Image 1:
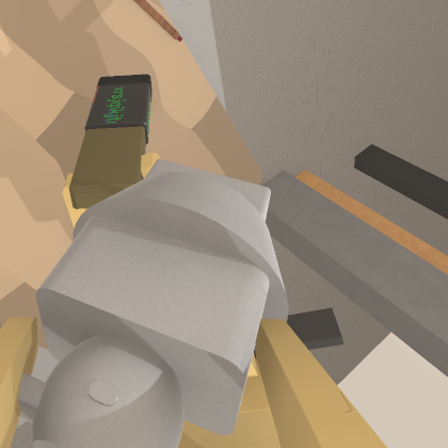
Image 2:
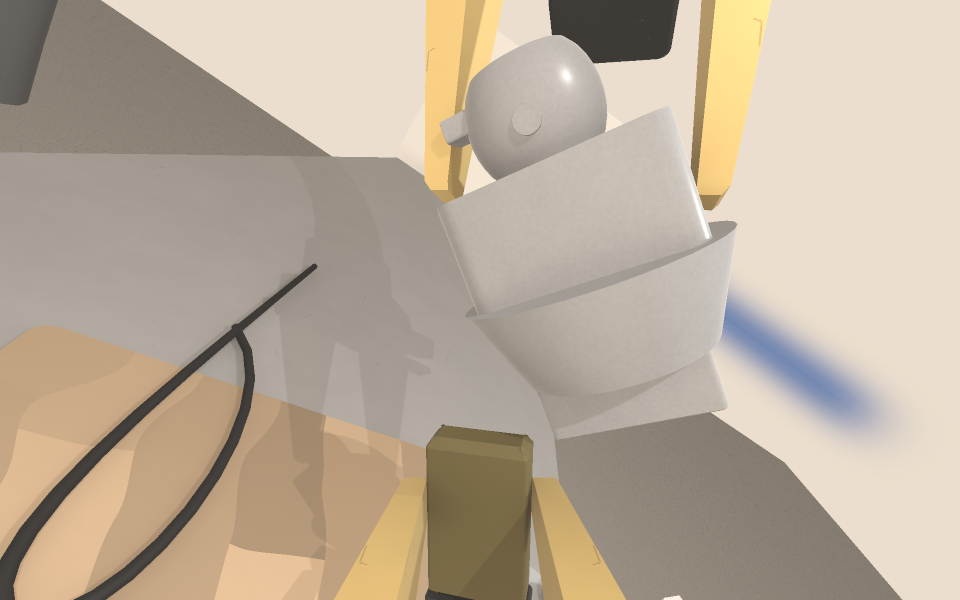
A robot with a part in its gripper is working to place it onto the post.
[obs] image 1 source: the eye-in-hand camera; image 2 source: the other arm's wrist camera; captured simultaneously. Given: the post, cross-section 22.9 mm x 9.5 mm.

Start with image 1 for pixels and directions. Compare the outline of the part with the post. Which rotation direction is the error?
Clockwise

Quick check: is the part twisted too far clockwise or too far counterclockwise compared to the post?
clockwise

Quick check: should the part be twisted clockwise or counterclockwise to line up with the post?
counterclockwise

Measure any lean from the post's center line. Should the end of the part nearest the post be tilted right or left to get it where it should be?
left

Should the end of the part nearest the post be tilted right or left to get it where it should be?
left

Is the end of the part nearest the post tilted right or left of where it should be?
right

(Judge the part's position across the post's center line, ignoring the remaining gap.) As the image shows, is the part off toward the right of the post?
Yes

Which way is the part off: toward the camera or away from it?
Toward the camera, 9.5 mm.

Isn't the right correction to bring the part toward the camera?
No

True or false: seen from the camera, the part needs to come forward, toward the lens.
False

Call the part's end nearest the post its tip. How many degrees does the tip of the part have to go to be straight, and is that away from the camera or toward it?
5°, away from the camera

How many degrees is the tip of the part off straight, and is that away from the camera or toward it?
5°, toward the camera

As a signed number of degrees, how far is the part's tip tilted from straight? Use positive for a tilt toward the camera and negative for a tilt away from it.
+5°
